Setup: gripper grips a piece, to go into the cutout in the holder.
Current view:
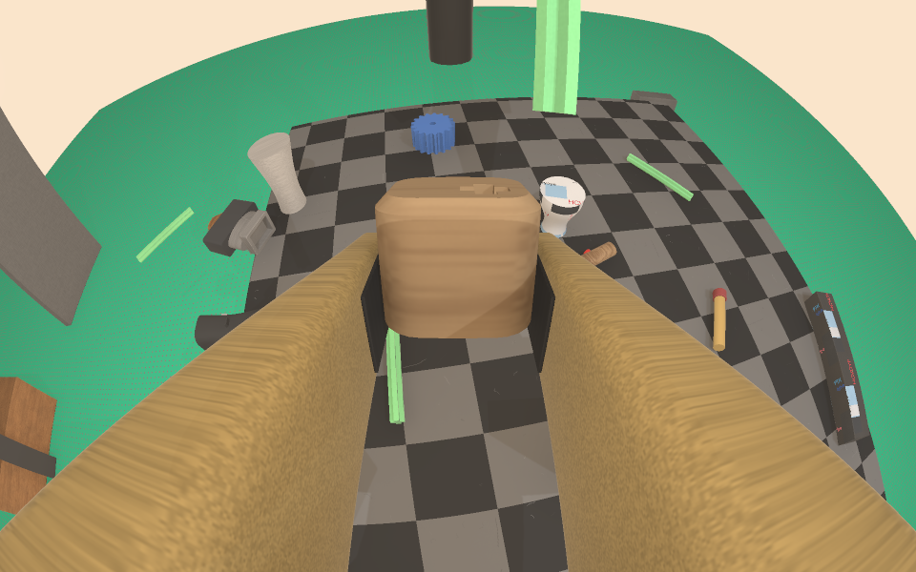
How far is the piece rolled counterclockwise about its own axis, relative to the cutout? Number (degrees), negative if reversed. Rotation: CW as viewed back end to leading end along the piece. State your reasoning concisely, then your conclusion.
Across its leading end, its midline runs from x=537, y=110 to x=570, y=114
Matched to the cutout, that would run from x=533, y=110 to x=575, y=114
So it's rolled about 27° counterclockwise
So: 27

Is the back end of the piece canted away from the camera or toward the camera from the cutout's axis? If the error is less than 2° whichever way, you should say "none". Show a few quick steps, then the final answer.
If it were straight, the piece would be seen about 91° from end-on
It's seen about 91° from end-on
Its back end leans 91 - 91 = 0°
So: none

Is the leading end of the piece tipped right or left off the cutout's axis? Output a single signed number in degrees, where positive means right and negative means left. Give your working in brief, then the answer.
Leading end at x=554, y=112
10 mm back along its center line: x=557, y=60
If it were straight, that would be at x=556, y=60
The difference has a component of 1.4 px right
At about 5.47 px/mm, that's 1.4 / 5.47 = 0.3 mm
Its back end leans asin(0.3 / 10) = 2° that way, so its leading end points left
So: -2

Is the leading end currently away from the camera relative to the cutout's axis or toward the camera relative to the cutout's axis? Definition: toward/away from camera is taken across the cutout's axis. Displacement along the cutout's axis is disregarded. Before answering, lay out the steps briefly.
Leading end at x=554, y=112, cutout at x=484, y=188
Gap along the axis ≈ 15.0 mm
Pushed straight in, it lands at x=550, y=190
Its miss has a component of 2.3 px away from the camera
Scale that way ≈ 1.01 px/mm
Offset = 2.3 / 1.01 = 2.3 mm
So: Away

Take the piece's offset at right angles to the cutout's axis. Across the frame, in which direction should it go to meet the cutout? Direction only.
left

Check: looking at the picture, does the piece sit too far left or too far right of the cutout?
Too far right
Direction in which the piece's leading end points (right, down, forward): [-0.02, 0.89, 0.46]
